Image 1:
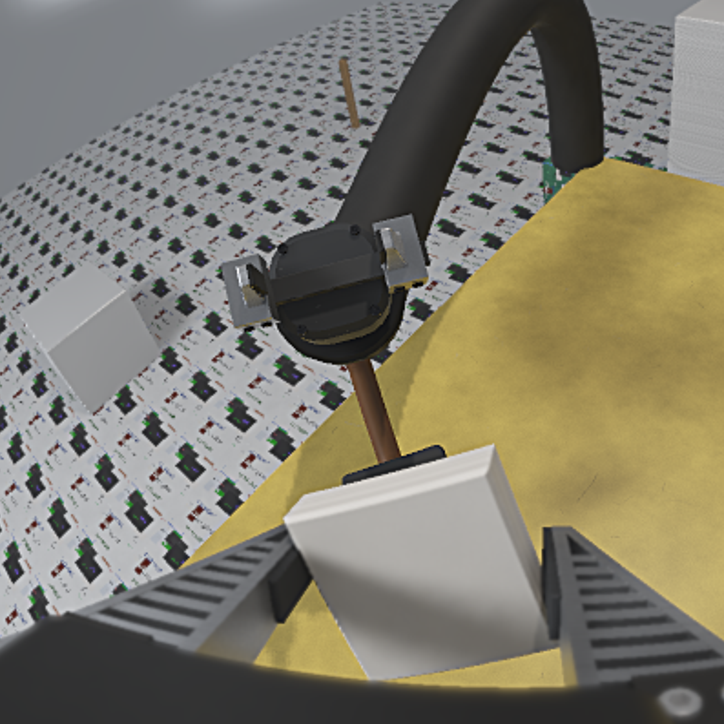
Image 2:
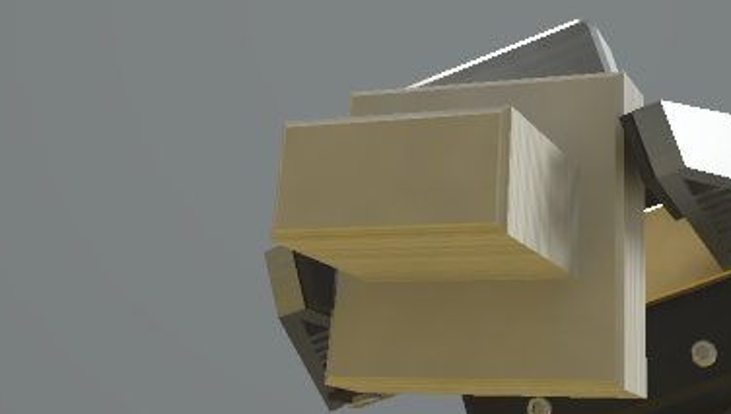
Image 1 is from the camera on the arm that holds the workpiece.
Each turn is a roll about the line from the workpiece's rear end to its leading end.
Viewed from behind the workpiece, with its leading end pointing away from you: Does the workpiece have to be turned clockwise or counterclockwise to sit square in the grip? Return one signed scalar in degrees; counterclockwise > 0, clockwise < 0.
-19.0

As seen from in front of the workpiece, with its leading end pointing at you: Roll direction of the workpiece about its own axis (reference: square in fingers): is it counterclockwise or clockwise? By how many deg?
Clockwise, 19.0°

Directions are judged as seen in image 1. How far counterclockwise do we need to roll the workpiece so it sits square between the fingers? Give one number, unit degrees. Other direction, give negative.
-19.0
